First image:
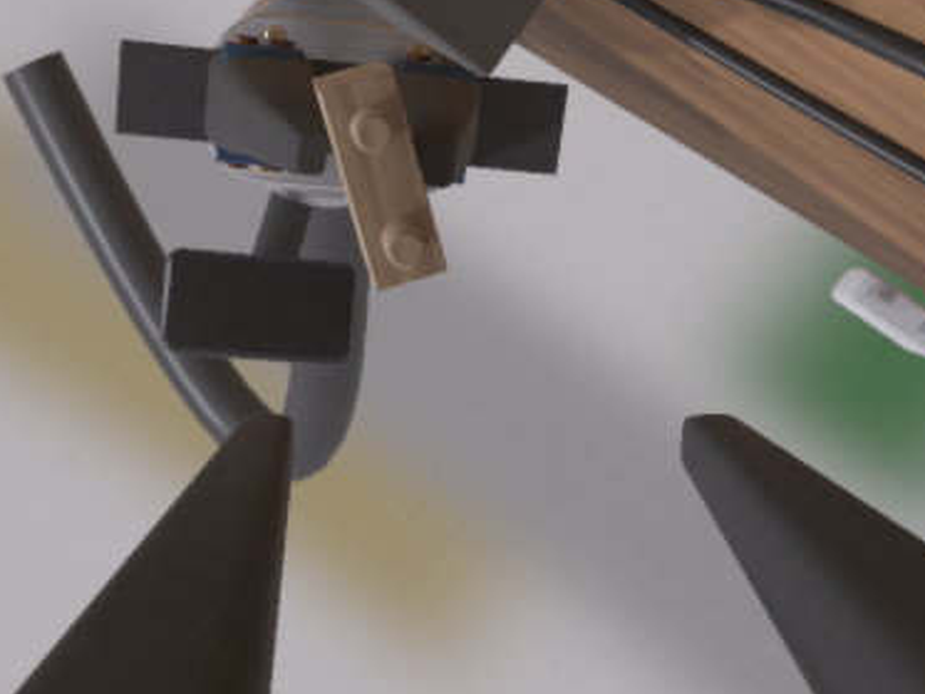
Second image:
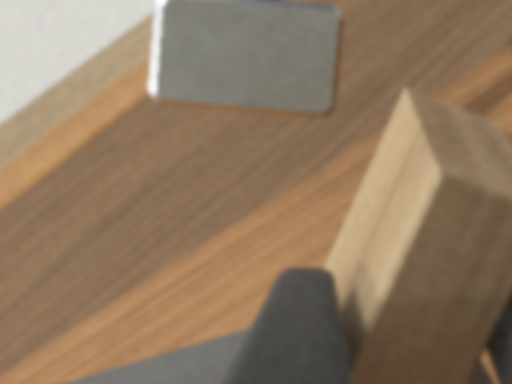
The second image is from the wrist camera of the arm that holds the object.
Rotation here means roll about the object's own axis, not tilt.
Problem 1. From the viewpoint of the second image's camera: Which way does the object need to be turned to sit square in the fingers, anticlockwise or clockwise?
Anticlockwise
